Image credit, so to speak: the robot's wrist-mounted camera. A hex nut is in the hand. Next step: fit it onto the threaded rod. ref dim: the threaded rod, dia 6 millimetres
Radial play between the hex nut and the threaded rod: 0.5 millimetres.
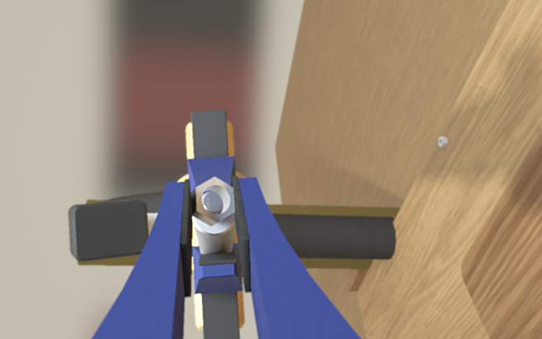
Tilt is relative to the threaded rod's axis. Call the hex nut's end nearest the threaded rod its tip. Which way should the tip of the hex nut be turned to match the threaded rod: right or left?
Right

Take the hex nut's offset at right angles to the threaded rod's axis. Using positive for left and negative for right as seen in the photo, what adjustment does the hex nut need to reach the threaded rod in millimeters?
-0.8 mm

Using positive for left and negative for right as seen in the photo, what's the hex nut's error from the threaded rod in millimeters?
+0.8 mm

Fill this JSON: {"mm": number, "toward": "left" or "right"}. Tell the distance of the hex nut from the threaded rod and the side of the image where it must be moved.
{"mm": 0.8, "toward": "right"}

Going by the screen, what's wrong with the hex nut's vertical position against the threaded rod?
It's low

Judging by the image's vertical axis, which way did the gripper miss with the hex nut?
Down

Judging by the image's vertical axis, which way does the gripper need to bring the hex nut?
Up
